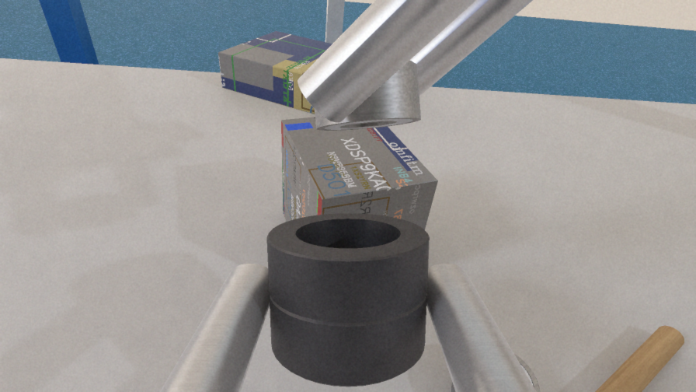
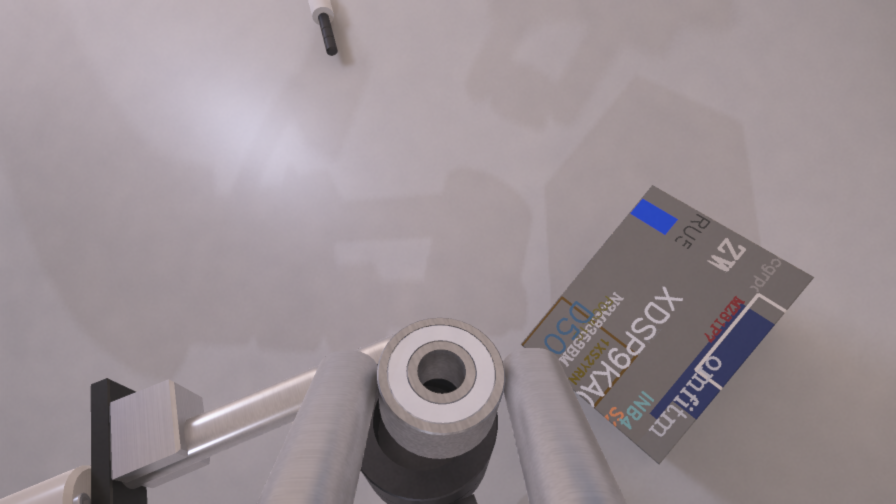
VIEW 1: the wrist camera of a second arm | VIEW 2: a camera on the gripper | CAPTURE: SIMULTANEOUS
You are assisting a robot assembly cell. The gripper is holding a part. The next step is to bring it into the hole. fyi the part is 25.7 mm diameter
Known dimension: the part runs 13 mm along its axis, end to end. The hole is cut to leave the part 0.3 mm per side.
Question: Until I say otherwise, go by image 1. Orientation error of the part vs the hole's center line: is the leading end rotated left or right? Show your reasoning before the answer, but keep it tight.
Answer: Leading end at [368, 124]
10 mm back along its center line: [364, 83]
If it were straight, that would be at [368, 82]
The difference has a component of 3.6 px left
At about 4.12 px/mm, that's 3.6 / 4.12 = 0.9 mm
Its back end leans asin(0.9 / 10) = 5° that way, so its leading end points right
Answer: right

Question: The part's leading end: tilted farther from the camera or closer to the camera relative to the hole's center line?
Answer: closer

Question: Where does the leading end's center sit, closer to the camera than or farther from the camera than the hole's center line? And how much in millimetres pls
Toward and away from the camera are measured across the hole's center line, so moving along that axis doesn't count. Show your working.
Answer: Image 1: leading end at [368, 124], hole at [348, 231]
Image 2: leading end at [438, 398], hole at [422, 417]
Let g be the gap along the axis, d the offset away from image 1's camera, and s the offset to the right in image 1
s ≈ 4.9 mm
In image 1 it looks 26.2 mm out along the axis: 0.96 g + 0.28 d - 0.01 s = 26.2
In image 2 it looks 4.0 mm across the axis (right is positive): 0.98 d + 0.2 s = 4.0
Solving: g = 26.4 mm, d = 3.1 mm
Answer: farther, 3.1 mm

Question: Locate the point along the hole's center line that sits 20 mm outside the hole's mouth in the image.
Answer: [348, 152]

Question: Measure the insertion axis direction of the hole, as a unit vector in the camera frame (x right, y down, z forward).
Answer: [0.00, 0.98, 0.19]

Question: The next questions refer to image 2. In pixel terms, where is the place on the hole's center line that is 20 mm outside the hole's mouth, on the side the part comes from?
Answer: [419, 392]

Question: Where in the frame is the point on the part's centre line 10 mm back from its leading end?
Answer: [440, 377]

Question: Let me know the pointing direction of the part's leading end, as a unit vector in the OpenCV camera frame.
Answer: [-0.06, 0.65, 0.76]

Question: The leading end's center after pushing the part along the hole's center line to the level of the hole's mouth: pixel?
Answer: [439, 431]

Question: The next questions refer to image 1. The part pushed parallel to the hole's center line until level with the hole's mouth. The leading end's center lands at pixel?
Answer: [367, 228]

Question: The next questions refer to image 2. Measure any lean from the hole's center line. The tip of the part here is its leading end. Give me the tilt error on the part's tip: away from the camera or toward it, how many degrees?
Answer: Toward the camera, 6°

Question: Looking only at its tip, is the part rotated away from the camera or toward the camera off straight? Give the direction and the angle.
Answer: Toward the camera, 6°
